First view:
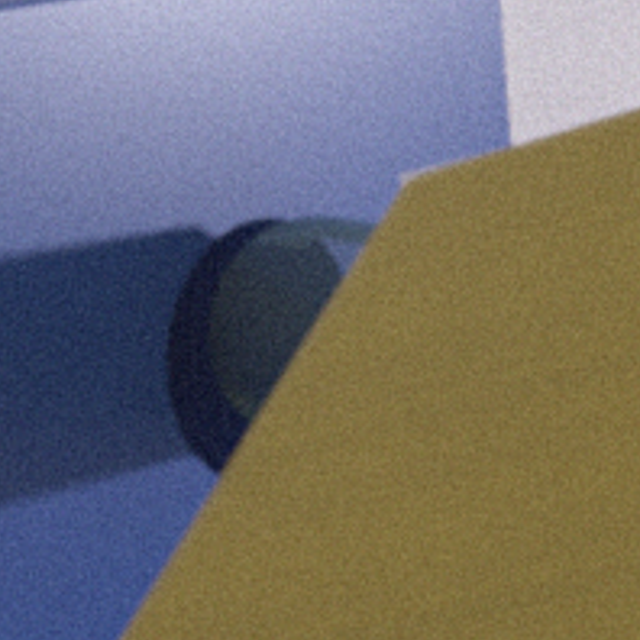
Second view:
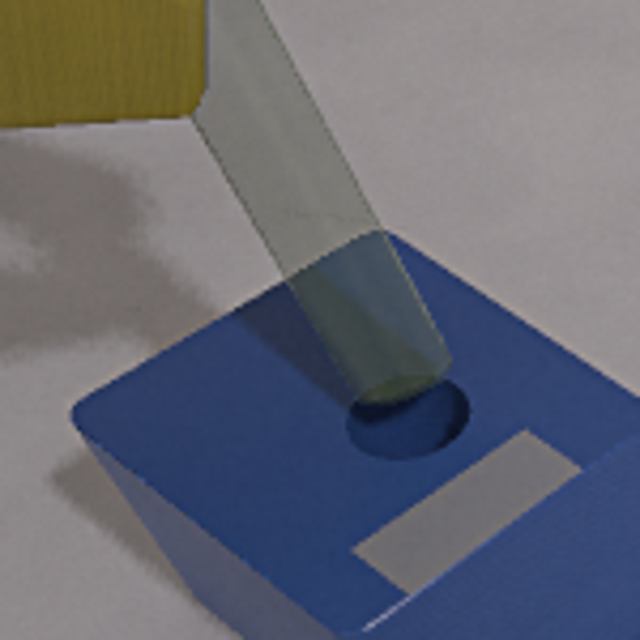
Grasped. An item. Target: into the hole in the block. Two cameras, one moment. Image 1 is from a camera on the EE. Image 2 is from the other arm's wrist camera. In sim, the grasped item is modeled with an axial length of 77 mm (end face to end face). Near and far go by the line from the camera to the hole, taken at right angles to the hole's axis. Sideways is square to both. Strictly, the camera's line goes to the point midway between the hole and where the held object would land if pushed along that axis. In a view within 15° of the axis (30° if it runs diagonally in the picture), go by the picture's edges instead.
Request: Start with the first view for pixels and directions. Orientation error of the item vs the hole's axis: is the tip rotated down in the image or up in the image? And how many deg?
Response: up, 3°
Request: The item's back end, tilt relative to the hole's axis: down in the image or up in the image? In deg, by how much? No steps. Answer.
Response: down, 3°
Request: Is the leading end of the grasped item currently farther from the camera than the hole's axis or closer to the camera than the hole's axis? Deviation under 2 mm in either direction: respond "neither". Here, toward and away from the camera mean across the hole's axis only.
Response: neither
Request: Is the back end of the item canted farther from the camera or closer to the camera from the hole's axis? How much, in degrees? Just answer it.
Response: closer, 25°
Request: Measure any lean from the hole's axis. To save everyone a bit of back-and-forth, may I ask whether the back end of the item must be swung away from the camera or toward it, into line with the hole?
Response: Away
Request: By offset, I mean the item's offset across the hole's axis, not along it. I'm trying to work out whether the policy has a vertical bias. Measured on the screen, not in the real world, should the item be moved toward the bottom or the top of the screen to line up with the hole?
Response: Bottom
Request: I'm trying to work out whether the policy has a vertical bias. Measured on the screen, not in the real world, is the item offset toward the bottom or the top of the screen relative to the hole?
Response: Top
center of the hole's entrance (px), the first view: (264, 351)
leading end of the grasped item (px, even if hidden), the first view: (312, 328)
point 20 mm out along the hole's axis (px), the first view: (498, 377)
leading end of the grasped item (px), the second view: (407, 383)
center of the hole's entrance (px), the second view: (408, 416)
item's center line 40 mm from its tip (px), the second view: (252, 107)
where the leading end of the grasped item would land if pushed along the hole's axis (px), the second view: (418, 408)
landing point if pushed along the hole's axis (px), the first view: (258, 322)
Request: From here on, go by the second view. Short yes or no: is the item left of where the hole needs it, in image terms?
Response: No
